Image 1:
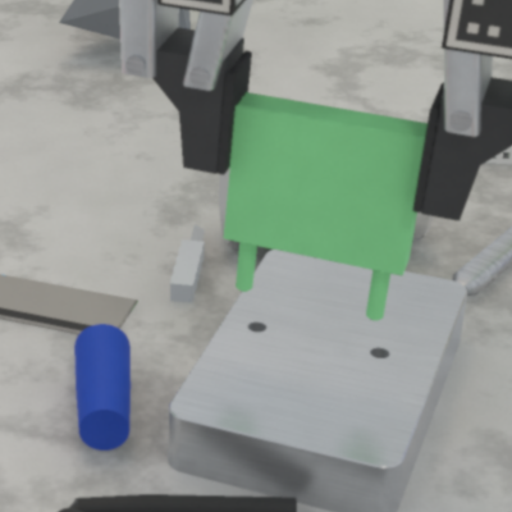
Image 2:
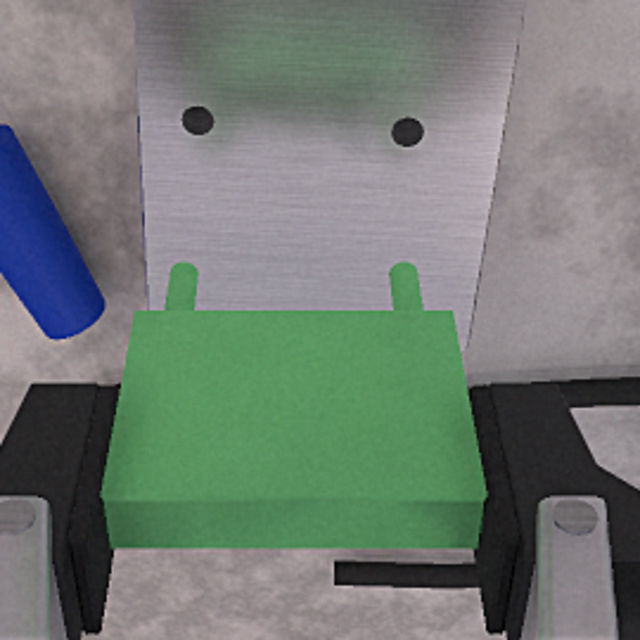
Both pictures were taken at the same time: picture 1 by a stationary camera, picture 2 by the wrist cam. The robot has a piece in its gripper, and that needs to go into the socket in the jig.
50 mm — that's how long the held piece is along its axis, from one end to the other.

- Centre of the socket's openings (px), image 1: (317, 339)
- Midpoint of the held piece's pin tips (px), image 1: (308, 302)
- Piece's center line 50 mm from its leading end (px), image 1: (333, 114)
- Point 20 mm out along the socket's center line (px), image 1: (323, 272)
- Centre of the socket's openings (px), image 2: (302, 126)
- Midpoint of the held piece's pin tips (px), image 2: (293, 271)
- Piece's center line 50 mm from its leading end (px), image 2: (293, 524)
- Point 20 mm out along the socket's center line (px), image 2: (297, 194)
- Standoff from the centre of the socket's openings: 19.1 mm
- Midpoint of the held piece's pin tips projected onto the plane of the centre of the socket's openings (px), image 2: (299, 203)
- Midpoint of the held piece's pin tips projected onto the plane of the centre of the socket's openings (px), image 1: (302, 367)
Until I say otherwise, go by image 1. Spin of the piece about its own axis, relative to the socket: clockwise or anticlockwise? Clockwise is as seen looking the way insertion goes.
Anticlockwise
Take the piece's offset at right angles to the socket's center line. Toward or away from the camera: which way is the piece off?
Toward the camera
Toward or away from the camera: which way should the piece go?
Away from the camera
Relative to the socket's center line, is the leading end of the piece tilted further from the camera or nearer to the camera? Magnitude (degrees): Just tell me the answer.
0°
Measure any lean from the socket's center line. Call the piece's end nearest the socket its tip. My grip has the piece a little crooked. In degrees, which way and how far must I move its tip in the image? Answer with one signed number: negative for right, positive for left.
-3°
